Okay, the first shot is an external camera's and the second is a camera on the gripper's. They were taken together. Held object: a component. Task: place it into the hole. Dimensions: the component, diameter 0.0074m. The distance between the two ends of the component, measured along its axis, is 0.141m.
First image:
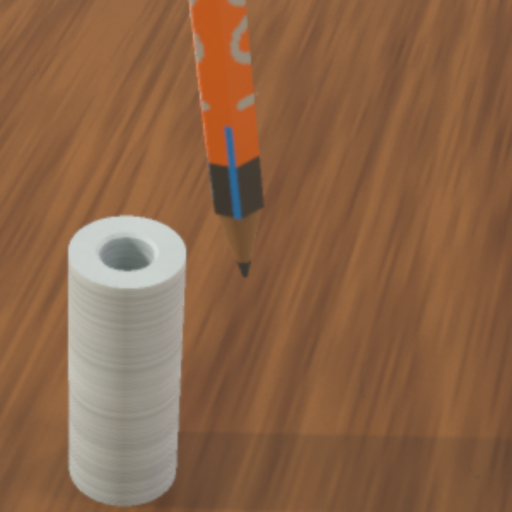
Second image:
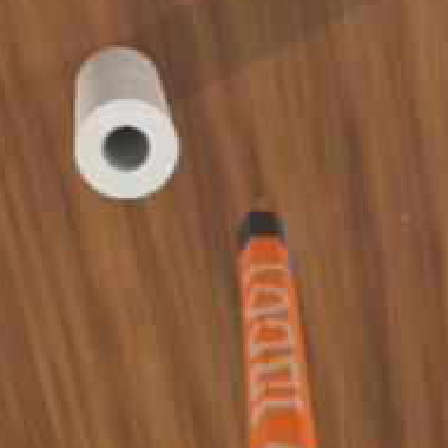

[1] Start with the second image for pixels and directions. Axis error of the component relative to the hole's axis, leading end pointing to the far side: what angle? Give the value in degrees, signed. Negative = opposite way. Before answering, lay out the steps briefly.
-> Leading end at [257, 193]
50 mm back along its center line: [275, 364]
If it were straight, that would be at [317, 327]
The difference has a component of 25.2 px to the far side
At about 7.17 px/mm, that's 25.2 / 7.17 = 3.5 mm
Its back end leans asin(3.5 / 50) = 4° that way, so its leading end points to the near side
Answer: -4
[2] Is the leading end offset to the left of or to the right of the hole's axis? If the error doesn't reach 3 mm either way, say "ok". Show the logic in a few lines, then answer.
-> Leading end at [257, 193], hole at [126, 149]
Gap along the axis ≈ 7.6 mm
Pushed straight in, it lands at [250, 179]
Its miss has a component of 109.5 px right
Scale that way ≈ 5.97 px/mm
Offset = 109.5 / 5.97 = 18.3 mm
Answer: right
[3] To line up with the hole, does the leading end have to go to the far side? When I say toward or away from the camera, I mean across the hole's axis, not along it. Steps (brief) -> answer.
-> The second image: leading end at [257, 193], hole at [126, 149]
The first image: leading end at [245, 275], hole at [127, 251]
Let g be the gap along the axis, d the offset away from the second image's camera, and s the offset to the right in the second image
s ≈ 18.3 mm
In the second image it looks 10.0 mm out along the axis: 0.29 g + 0.94 d - 0.16 s = 10.0
In the first image it looks -2.9 mm out along the axis: 0.79 g - 0.61 d - 0.11 s = -2.9
Solving: g = 7.7 mm, d = 11.4 mm
Answer: no
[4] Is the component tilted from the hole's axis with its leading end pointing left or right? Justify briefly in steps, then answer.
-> Leading end at [257, 193]
50 mm back along its center line: [275, 364]
If it were straight, that would be at [317, 327]
The difference has a component of 50.6 px left
At about 8.17 px/mm, that's 50.6 / 8.17 = 6.2 mm
Its back end leans asin(6.2 / 50) = 7° that way, so its leading end points right
Answer: right
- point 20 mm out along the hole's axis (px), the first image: [129, 138]
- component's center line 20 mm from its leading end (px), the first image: [233, 160]
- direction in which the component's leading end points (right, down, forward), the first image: [0.18, 0.77, 0.62]
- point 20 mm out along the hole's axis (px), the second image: [132, 188]
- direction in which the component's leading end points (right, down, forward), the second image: [0.10, -0.43, 0.90]
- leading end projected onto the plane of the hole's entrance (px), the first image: [242, 318]
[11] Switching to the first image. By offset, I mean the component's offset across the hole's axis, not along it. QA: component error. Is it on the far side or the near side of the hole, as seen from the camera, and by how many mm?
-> Near side, 13.8 mm
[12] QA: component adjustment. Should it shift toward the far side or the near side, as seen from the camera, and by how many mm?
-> Far side, 13.8 mm
